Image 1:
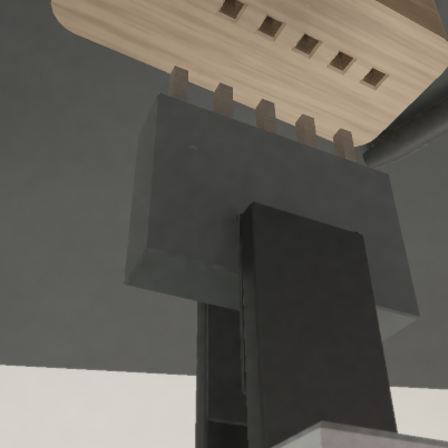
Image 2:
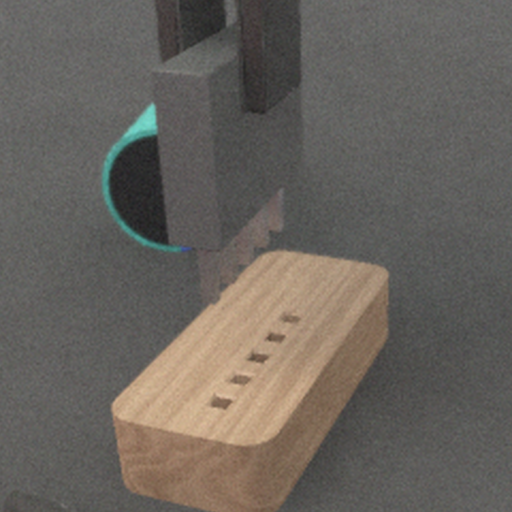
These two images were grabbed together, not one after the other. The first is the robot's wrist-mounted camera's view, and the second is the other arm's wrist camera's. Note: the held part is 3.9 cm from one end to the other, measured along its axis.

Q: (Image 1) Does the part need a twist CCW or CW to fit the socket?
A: It needs a 2.9° twist CW.
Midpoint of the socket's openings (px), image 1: [307, 46]
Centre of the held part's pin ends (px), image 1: [265, 105]
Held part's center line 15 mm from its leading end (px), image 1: [269, 170]
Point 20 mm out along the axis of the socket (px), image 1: [317, 120]
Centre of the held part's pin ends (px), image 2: [246, 262]
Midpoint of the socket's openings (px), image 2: [258, 356]
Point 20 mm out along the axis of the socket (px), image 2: [252, 257]
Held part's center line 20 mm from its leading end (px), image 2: [239, 156]
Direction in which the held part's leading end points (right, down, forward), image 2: [-0.01, 0.84, 0.55]
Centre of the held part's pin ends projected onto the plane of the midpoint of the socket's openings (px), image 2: [250, 334]
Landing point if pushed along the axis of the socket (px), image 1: [261, 50]
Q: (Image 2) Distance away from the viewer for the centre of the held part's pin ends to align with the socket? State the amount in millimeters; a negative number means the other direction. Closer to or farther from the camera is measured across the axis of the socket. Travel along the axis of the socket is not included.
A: -8.4
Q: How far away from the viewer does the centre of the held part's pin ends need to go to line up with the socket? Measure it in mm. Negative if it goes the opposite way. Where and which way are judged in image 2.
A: -8.4
